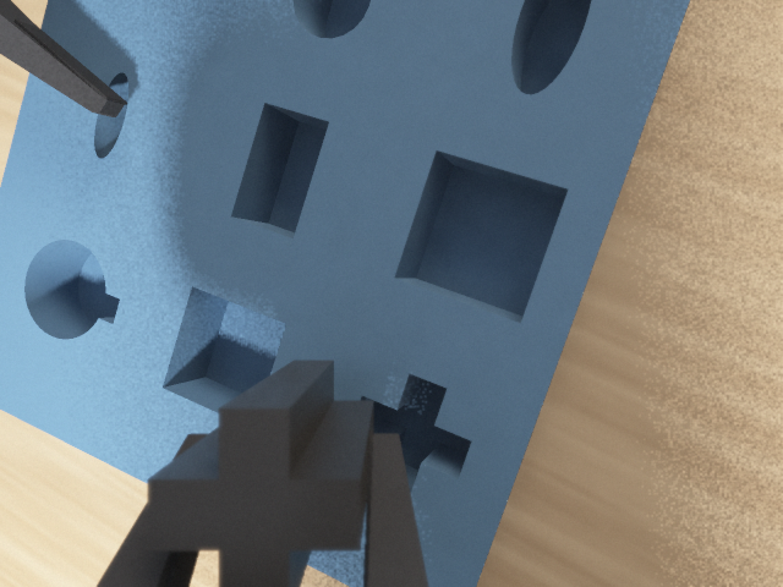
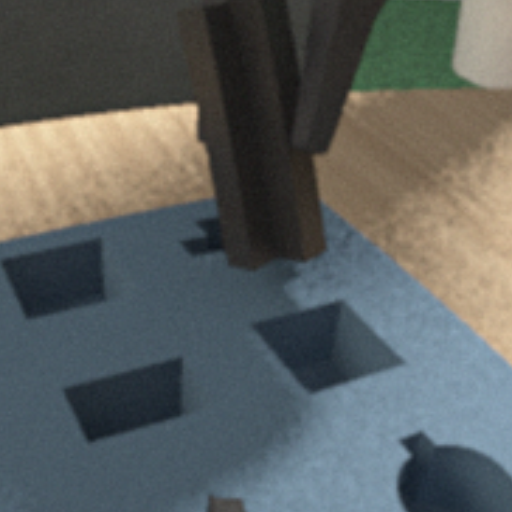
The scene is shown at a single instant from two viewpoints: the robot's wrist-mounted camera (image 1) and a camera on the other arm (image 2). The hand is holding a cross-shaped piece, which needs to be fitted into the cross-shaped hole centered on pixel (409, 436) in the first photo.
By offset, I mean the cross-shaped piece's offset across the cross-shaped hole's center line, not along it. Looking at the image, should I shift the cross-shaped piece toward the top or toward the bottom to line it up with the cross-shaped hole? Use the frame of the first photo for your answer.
Shift it toward the bottom of the image.
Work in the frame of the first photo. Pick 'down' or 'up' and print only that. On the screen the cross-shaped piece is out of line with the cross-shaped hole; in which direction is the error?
up
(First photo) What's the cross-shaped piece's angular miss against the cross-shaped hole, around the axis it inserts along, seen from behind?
19 degrees counterclockwise
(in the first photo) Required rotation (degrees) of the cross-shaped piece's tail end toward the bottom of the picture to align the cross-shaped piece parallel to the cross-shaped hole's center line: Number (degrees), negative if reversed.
1
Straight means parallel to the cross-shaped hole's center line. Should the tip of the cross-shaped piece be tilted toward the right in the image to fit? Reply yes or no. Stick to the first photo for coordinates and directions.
yes
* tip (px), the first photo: (313, 420)
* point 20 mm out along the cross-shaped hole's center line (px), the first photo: (384, 457)
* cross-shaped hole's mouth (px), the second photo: (229, 239)
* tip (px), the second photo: (275, 249)
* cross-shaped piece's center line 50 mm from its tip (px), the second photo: (243, 71)
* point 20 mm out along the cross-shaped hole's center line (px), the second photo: (232, 180)
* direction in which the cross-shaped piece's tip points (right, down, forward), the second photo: [0.22, 0.87, 0.44]
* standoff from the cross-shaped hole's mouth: 8.4 mm
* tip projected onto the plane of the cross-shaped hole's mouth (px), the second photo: (273, 274)
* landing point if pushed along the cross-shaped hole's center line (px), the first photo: (327, 413)
